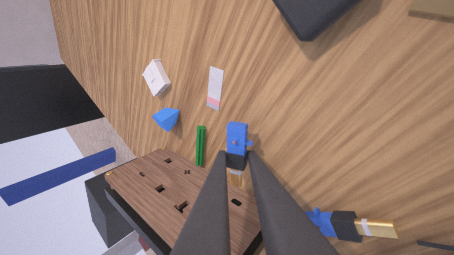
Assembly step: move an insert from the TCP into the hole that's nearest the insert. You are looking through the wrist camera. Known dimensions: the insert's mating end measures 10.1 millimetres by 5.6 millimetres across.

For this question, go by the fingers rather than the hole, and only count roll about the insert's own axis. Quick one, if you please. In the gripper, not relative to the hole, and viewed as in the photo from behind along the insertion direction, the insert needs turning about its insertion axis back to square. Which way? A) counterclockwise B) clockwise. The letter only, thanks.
A
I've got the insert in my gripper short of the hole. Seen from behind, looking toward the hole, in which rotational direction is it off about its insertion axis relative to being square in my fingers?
Clockwise
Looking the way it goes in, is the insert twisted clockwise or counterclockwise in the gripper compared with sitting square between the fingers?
It's twisted clockwise in the gripper.
